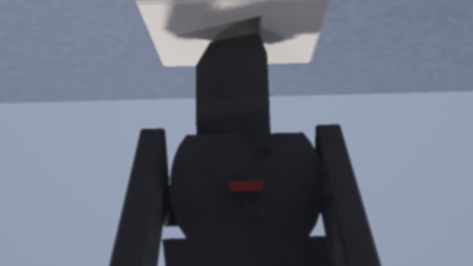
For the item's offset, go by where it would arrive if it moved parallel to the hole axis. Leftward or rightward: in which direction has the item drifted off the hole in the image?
Rightward

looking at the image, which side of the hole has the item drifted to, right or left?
right

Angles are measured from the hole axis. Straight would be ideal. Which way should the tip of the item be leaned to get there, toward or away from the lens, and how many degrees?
Away from the lens, 2°
